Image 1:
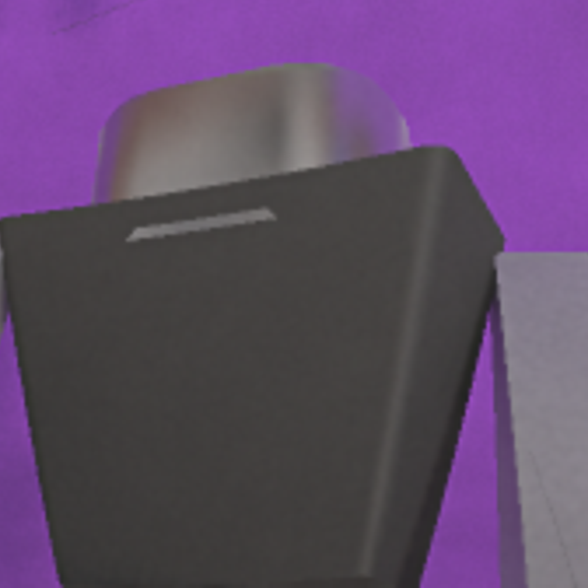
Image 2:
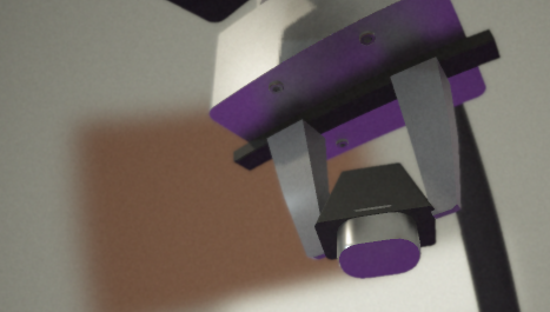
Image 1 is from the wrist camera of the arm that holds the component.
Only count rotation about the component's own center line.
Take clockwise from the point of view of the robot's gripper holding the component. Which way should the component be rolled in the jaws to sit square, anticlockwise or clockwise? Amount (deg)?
clockwise, 19.5°
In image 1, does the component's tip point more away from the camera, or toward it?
away
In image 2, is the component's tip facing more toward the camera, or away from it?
toward
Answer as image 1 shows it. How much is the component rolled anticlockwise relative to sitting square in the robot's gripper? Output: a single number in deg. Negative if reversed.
19.5
